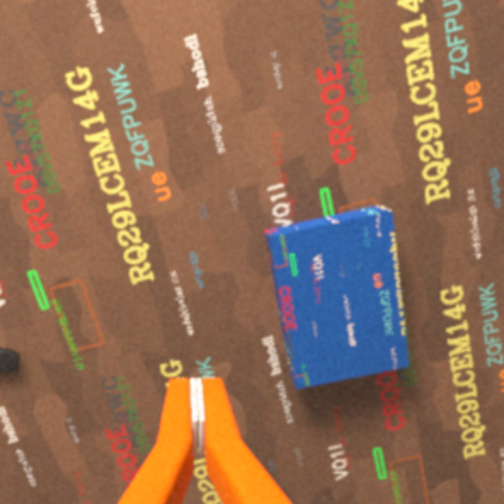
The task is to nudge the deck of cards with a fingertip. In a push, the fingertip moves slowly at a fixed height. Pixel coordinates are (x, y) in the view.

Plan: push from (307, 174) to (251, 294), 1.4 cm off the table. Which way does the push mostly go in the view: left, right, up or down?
down

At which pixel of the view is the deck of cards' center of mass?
(337, 298)

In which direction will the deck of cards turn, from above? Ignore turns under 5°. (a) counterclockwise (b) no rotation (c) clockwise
a
